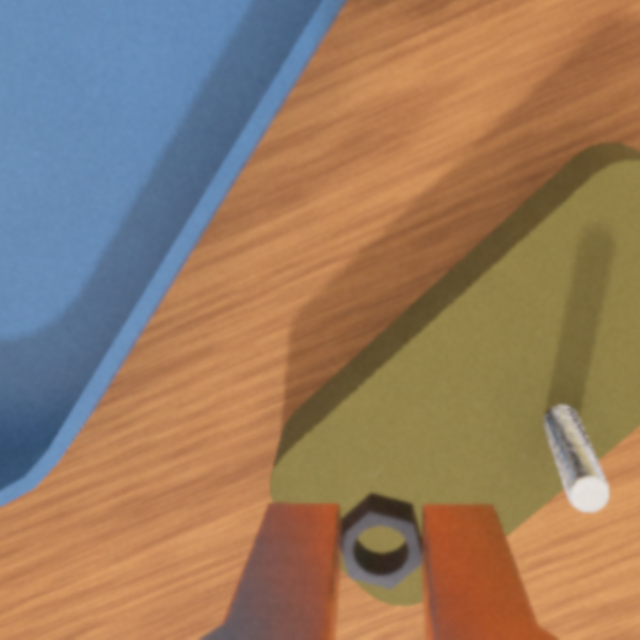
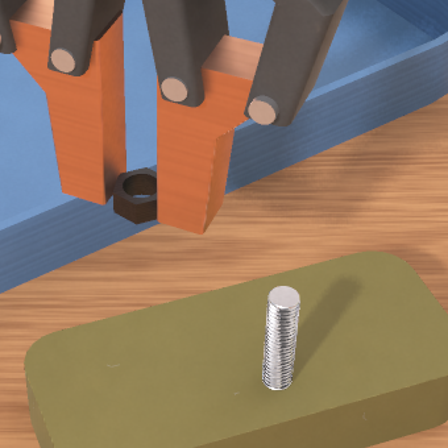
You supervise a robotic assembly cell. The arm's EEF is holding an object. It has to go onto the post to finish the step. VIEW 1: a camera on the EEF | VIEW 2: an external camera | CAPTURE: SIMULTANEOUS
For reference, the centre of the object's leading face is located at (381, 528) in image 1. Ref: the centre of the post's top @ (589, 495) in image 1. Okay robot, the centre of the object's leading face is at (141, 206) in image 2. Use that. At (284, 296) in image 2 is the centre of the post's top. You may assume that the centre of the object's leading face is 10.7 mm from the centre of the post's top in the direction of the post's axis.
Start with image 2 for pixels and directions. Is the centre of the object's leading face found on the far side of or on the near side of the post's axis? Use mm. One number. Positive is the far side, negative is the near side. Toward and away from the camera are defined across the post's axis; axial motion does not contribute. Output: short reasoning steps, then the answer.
Image 2: leading end at (141, 206), post at (284, 296)
Image 1: leading end at (381, 528), post at (589, 495)
Let g be the gap along the axis, d the offset away from image 2's camera, and s the offset to the right in image 2
s ≈ -26.8 mm
In image 2 it looks 14.3 mm out along the axis: 0.71 g + 0.71 d + 0.06 s = 14.3
In image 1 it looks -4.5 mm out along the axis: 0.54 g - 0.84 d + 0.01 s = -4.5
Solving: g = 10.6 mm, d = 11.8 mm
Final answer: 11.8
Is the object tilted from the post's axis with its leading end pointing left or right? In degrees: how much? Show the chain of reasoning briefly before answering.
Leading end at (141, 206)
10 mm back along its center line: (140, 164)
If it were straight, that would be at (141, 165)
The difference has a component of 0.4 px left
At about 5.48 px/mm, that's 0.4 / 5.48 = 0.1 mm
Its tail end leans asin(0.1 / 10) = 1° that way, so its leading end points right
Final answer: Right, 1 degree
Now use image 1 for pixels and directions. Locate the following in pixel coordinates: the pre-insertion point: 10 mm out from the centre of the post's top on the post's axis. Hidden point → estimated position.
(605, 535)
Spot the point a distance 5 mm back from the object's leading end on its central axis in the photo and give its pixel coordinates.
(380, 550)
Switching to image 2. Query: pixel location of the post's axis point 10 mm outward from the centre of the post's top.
(287, 257)
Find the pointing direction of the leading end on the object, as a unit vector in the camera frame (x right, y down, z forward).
[0.07, 0.75, 0.66]
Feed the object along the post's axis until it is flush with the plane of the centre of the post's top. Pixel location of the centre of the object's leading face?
(142, 248)
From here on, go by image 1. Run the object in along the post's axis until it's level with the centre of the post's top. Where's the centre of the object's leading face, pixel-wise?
(382, 485)
